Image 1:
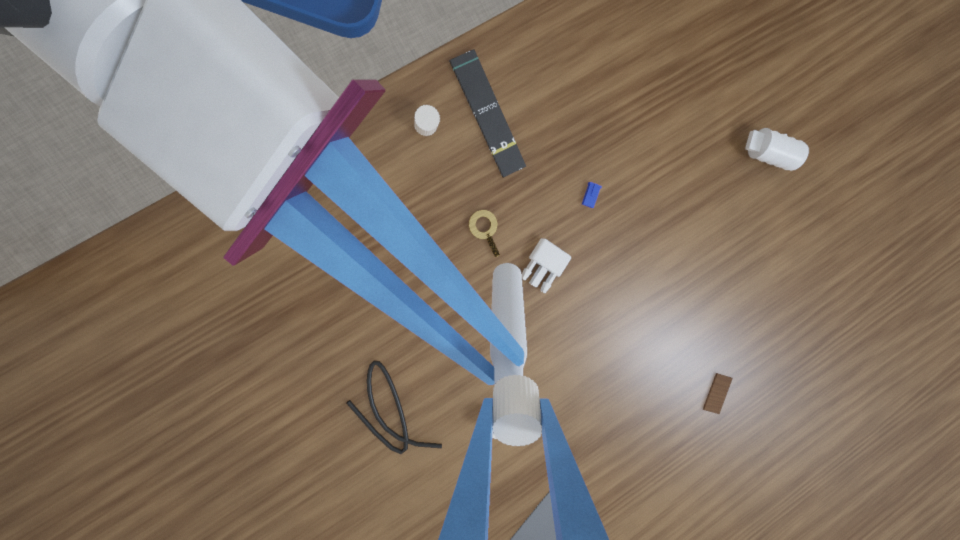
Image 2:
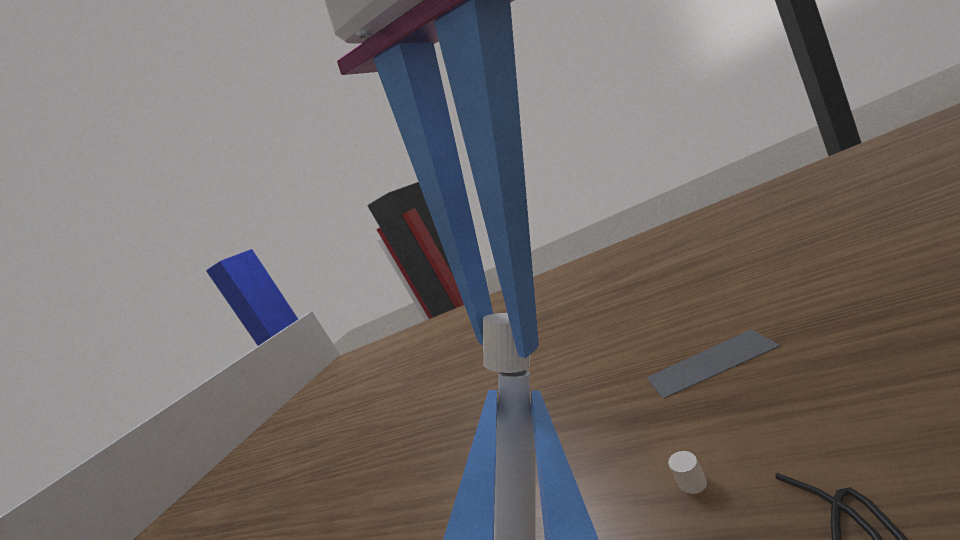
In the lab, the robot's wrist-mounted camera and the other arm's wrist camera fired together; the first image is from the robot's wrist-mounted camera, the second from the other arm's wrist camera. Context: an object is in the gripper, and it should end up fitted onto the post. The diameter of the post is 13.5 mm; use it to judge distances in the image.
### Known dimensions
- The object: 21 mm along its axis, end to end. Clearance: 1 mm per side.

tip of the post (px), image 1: [509, 388]
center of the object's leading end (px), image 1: [515, 391]
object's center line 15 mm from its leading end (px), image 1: [516, 418]
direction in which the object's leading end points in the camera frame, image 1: [0.05, -0.51, 0.86]
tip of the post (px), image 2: [513, 371]
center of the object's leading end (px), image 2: [506, 364]
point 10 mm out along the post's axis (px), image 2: [513, 349]
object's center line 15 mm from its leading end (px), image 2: [506, 330]
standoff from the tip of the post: 2.8 mm
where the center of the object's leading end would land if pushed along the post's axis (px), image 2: [506, 370]
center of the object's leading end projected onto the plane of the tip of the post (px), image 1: [515, 386]
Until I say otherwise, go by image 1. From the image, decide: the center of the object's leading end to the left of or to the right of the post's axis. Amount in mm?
3.0 mm right
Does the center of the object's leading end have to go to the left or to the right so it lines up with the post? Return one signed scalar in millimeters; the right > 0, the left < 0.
-3.0
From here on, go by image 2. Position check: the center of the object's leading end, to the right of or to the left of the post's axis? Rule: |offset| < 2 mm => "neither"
left
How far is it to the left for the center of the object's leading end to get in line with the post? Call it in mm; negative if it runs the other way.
-3.1
